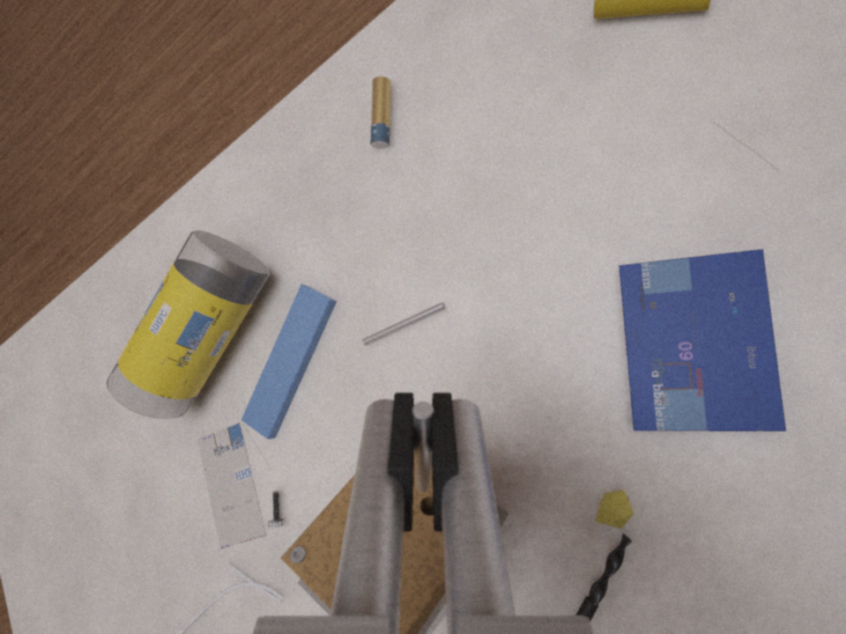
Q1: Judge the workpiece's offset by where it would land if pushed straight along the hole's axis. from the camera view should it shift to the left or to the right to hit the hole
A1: to the right

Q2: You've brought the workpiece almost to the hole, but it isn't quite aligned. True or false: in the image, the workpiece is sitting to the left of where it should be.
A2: True

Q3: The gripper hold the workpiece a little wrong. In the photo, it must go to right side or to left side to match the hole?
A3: Right side
